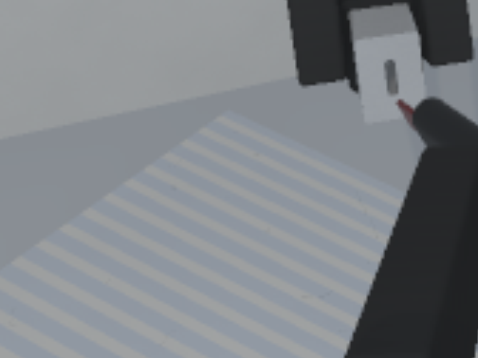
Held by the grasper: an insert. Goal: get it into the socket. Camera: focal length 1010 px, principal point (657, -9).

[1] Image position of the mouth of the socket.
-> (391, 77)
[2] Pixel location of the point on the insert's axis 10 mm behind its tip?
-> (436, 136)
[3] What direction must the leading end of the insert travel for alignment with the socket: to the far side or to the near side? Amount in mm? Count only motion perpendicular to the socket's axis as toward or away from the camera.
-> Near side, 1 mm
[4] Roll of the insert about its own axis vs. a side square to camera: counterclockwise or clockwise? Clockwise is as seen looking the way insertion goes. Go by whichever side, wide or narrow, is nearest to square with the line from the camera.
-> Clockwise
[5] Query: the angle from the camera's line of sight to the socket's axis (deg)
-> 23.2 degrees
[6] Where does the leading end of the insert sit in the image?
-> (405, 113)
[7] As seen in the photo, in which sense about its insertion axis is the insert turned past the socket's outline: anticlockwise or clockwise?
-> anticlockwise
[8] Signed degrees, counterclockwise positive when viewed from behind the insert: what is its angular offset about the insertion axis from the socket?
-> +21.5
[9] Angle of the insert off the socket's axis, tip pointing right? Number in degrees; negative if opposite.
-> -18.7
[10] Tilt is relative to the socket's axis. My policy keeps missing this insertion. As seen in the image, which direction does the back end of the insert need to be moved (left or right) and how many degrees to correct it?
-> Left, 18.7 degrees
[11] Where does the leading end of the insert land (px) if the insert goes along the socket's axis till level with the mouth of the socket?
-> (397, 83)
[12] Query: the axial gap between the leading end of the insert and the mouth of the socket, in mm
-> 11 mm
